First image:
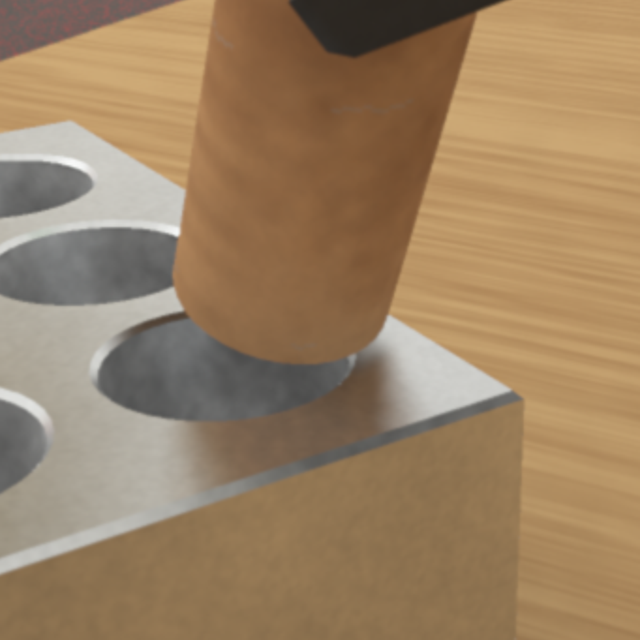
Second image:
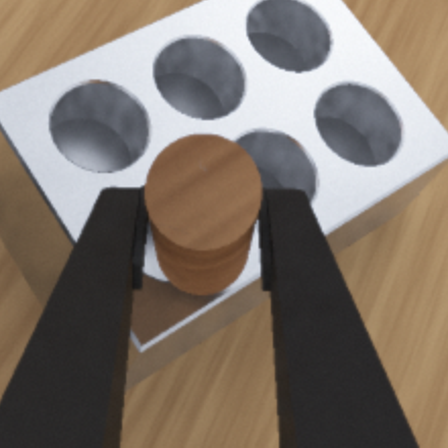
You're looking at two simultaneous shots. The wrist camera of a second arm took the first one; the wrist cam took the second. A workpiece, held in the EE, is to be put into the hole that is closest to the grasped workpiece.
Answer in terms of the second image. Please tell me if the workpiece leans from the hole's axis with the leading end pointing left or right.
right
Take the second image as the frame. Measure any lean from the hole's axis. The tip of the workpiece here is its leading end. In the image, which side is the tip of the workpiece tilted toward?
Right
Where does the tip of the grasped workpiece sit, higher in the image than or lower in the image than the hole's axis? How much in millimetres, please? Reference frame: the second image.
lower, 4 mm
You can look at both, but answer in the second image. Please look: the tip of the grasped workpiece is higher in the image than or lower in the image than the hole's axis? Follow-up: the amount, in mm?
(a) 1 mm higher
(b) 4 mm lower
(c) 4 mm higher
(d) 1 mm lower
b
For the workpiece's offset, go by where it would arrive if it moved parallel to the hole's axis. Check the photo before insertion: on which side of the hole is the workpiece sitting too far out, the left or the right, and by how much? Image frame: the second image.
The right, 5 mm
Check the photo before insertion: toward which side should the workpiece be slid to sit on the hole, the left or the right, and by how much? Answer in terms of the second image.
The left, 5 mm
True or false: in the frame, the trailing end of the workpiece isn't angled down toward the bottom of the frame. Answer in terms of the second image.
False
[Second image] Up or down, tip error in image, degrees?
Up 14°
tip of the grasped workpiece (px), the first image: (282, 288)
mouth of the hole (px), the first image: (223, 359)
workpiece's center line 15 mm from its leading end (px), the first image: (317, 130)
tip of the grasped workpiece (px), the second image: (202, 246)
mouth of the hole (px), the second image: (171, 230)
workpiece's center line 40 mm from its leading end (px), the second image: (203, 200)
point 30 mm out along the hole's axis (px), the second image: (216, 156)
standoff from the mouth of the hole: 4 mm
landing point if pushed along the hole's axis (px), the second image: (196, 254)
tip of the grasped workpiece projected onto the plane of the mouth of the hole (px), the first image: (284, 332)
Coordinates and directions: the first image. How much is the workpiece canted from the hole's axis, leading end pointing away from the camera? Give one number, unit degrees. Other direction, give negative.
18
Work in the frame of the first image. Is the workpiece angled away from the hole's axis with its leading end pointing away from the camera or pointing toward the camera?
away
